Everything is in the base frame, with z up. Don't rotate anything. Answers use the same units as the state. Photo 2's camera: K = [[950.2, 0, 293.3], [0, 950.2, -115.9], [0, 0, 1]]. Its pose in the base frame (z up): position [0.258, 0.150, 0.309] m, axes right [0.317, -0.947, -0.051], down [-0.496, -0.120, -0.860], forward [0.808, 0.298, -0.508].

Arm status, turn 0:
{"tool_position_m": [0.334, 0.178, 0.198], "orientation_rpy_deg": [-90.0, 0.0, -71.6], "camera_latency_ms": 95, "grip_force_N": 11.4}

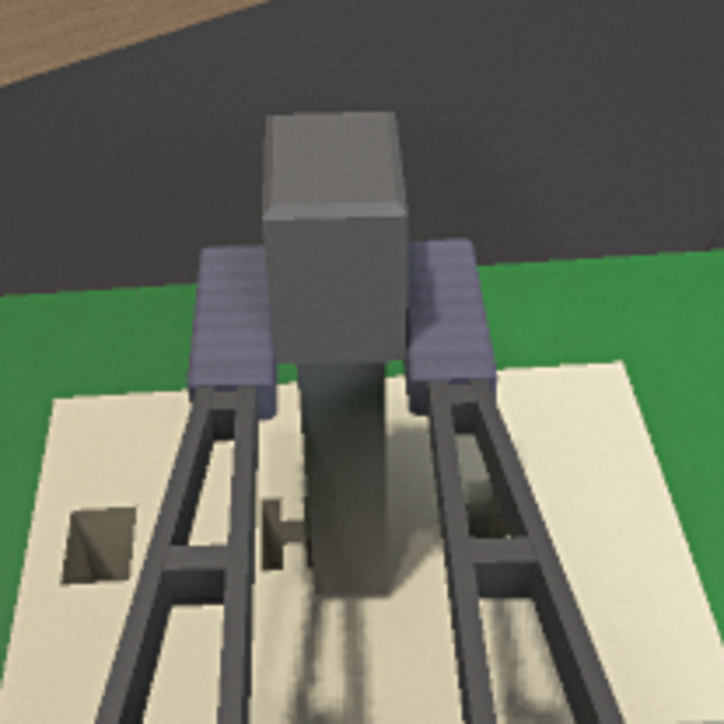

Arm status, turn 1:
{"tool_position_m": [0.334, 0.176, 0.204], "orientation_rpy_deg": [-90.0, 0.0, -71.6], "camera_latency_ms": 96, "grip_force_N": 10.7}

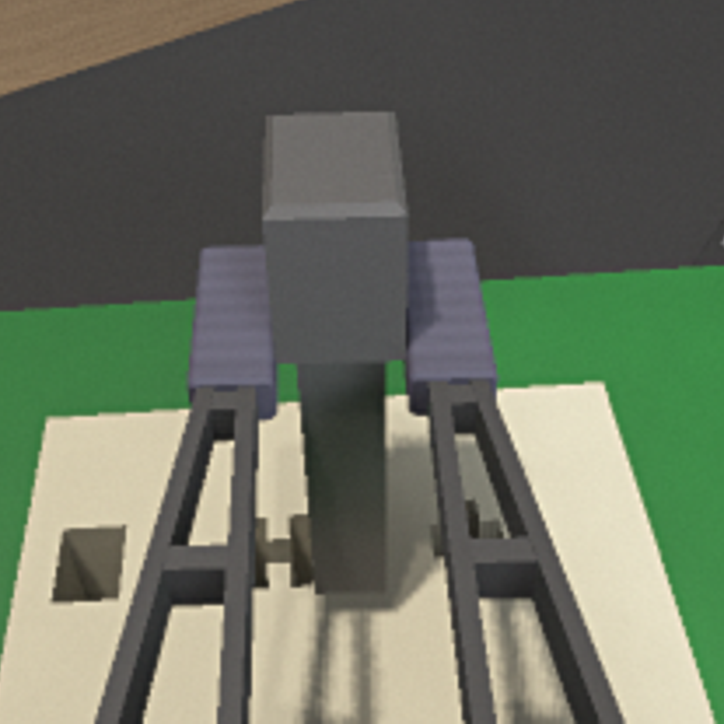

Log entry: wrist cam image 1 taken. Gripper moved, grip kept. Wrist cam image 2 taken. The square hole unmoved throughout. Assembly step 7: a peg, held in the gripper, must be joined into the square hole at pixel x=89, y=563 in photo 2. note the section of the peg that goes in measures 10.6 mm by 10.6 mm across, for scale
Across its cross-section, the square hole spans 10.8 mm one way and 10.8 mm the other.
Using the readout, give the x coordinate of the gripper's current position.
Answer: 0.334 m
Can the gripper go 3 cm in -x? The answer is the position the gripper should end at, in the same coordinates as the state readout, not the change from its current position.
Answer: [0.304, 0.176, 0.204]
